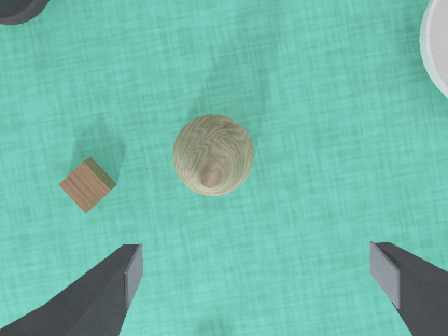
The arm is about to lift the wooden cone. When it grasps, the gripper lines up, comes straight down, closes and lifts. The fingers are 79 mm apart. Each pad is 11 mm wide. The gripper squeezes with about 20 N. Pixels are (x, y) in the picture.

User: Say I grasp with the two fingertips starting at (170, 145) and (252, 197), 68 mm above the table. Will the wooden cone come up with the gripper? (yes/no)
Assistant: yes
